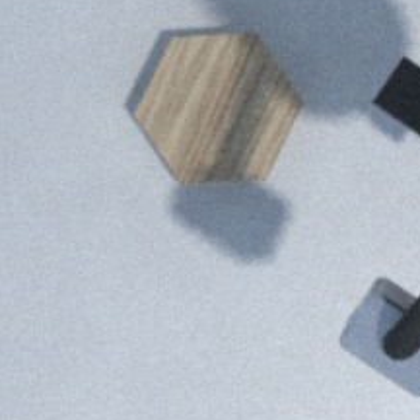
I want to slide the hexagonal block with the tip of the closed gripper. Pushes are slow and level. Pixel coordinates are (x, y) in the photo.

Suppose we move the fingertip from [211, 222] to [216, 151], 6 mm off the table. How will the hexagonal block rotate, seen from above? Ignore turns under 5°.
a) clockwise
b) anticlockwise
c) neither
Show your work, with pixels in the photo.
In the photo, it goes mostly up.
The center of mass is at [219, 109].
The push's line passes through the center of mass.
Pushing up, through the center of mass, slides it with almost no turn.
Answer: c
